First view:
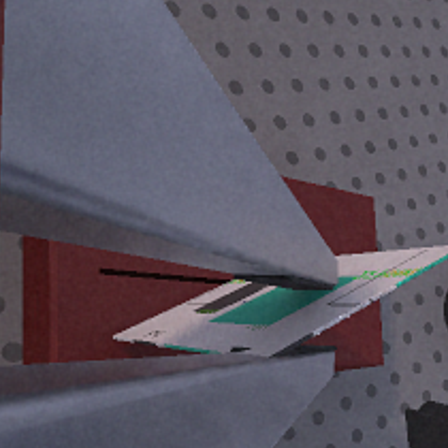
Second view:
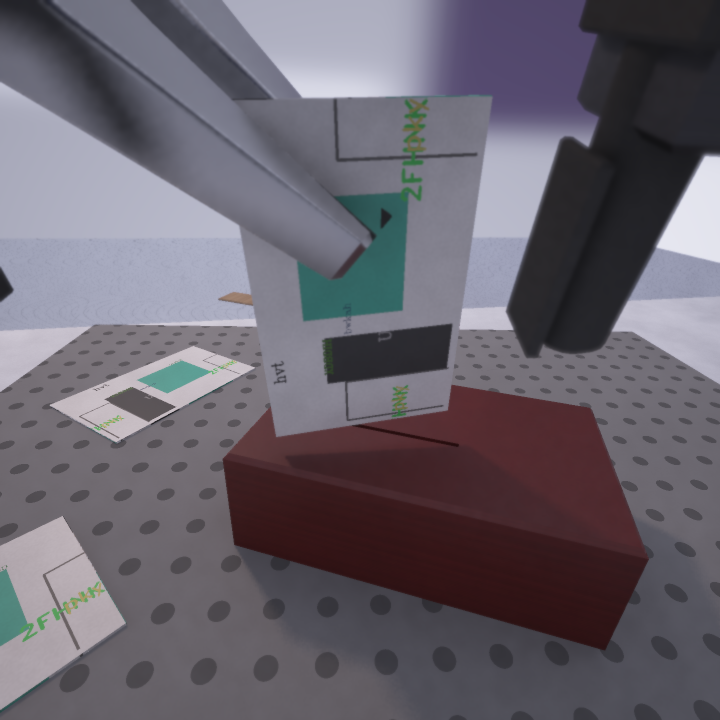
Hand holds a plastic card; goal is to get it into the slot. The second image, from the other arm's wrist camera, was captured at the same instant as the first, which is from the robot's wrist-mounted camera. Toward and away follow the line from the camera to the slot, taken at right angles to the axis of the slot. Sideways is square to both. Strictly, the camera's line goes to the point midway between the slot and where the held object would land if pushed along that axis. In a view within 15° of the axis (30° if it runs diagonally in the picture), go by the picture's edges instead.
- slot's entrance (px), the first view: (196, 279)
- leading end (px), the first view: (200, 297)
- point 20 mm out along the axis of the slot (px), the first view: (224, 266)
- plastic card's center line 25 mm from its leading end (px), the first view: (238, 296)
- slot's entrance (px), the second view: (374, 428)
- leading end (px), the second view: (364, 422)
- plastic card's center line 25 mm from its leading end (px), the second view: (364, 356)
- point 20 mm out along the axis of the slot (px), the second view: (377, 375)
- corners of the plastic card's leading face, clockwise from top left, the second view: (280, 434), (442, 409), (443, 411), (281, 436)
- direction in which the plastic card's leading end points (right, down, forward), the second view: [0.00, 0.82, 0.57]
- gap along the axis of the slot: 6.4 mm
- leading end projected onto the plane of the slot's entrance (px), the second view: (364, 439)
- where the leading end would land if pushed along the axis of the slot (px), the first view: (191, 300)
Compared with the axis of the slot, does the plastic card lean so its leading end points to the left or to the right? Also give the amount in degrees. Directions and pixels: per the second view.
right, 2.1°
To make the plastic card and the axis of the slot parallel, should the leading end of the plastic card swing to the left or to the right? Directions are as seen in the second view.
left
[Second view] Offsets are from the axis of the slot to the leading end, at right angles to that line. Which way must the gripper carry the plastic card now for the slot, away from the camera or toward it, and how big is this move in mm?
Away from the camera, 6.1 mm.
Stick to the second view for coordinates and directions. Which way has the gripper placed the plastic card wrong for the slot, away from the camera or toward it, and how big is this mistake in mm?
Toward the camera, 6.1 mm.
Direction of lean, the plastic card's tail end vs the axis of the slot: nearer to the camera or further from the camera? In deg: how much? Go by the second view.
nearer, 9.1°
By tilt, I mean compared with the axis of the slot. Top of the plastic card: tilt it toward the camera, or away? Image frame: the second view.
Away
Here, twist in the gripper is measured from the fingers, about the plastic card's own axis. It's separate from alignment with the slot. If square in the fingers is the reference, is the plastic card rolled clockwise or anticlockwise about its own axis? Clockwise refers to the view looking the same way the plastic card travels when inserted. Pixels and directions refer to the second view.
anticlockwise
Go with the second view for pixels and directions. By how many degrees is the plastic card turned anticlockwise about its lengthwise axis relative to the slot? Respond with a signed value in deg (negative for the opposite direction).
28.2
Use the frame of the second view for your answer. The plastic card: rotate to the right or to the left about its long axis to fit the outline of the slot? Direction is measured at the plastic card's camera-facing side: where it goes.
left
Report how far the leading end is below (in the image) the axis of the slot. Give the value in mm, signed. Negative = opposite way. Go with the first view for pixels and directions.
5.2
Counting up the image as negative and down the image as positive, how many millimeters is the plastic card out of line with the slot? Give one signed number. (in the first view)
+5.2 mm
